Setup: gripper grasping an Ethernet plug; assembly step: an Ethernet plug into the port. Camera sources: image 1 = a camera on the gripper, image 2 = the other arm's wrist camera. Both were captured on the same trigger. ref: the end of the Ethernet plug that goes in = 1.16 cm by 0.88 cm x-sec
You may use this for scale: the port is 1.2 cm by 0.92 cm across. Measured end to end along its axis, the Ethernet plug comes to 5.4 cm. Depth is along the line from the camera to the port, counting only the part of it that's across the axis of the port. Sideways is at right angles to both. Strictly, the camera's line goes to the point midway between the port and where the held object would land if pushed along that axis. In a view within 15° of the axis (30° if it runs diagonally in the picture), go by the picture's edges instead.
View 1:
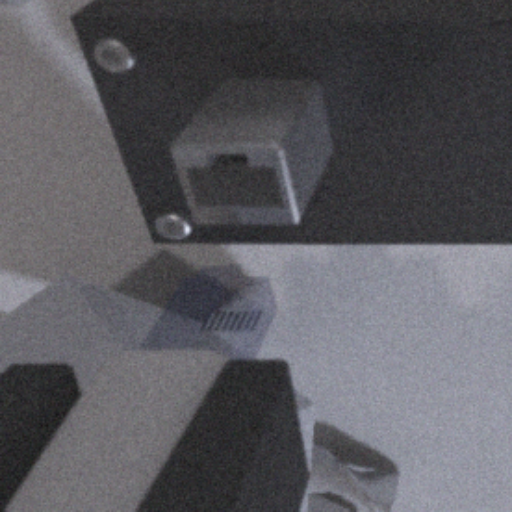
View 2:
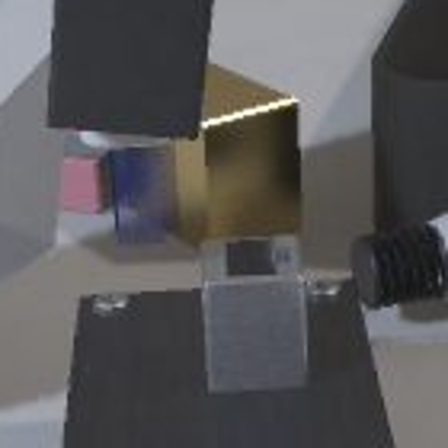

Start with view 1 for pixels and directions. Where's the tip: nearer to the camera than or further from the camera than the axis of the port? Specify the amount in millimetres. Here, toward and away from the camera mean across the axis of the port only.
13.6 mm further
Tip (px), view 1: (232,292)
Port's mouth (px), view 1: (235,187)
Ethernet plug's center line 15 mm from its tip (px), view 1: (182,384)
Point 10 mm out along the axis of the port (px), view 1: (203,238)
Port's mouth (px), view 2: (250,257)
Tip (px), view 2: (141,228)
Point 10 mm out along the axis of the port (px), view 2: (247,191)
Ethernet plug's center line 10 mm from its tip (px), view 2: (135,161)
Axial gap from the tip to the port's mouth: 4.7 mm
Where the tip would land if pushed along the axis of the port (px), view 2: (143,258)
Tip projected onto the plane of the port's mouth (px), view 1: (245,267)
